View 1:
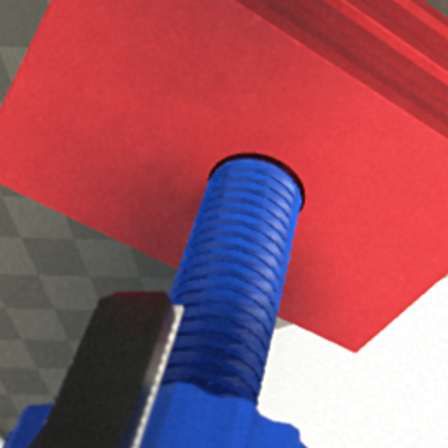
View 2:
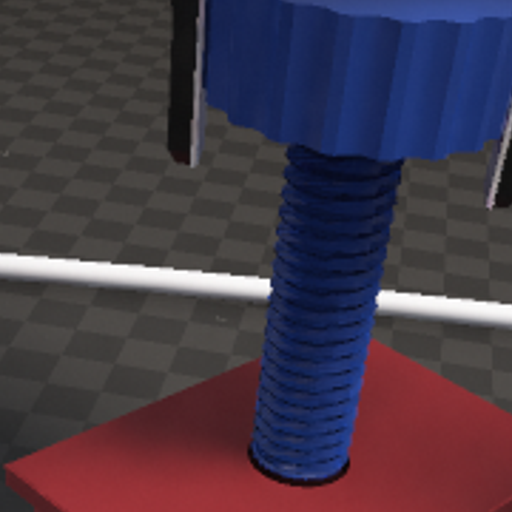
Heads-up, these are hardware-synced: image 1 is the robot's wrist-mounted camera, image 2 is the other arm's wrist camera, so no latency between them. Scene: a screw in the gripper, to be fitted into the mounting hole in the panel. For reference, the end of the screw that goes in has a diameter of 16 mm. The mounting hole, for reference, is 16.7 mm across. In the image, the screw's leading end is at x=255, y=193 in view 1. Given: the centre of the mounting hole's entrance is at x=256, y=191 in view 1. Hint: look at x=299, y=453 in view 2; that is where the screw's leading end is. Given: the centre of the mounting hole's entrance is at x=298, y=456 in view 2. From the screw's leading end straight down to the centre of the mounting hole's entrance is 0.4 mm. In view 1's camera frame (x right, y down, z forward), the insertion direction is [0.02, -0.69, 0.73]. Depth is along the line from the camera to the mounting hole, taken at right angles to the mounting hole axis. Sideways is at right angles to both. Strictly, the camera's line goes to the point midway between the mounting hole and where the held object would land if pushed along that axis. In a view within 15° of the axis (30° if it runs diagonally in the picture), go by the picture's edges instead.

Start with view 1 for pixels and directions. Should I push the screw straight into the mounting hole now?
Yes. It's lined up and straight, so slide it straight in.
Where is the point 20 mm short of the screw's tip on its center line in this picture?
x=231, y=277
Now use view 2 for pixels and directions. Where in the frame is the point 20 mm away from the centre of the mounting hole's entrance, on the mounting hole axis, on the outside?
x=316, y=344
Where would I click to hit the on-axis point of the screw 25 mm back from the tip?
x=321, y=309
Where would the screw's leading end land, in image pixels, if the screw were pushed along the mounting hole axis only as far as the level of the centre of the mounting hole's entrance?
x=298, y=455
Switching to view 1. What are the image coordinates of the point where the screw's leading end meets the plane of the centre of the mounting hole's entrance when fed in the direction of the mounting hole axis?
x=255, y=191
